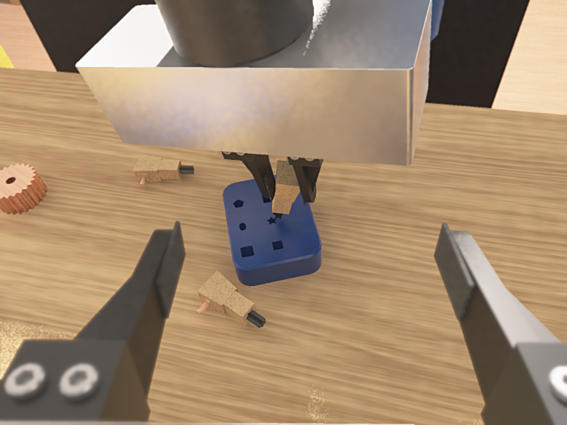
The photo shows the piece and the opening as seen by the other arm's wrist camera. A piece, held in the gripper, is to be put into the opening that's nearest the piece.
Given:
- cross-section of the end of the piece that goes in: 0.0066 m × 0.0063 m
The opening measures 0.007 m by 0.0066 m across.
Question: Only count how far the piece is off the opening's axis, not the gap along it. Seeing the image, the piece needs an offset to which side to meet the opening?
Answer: The left
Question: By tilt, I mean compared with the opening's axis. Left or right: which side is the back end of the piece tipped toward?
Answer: Right
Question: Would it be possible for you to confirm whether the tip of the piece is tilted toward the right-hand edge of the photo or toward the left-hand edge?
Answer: It is tilted toward the left-hand edge.
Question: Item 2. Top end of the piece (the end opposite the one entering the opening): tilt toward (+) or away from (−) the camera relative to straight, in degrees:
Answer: 5°
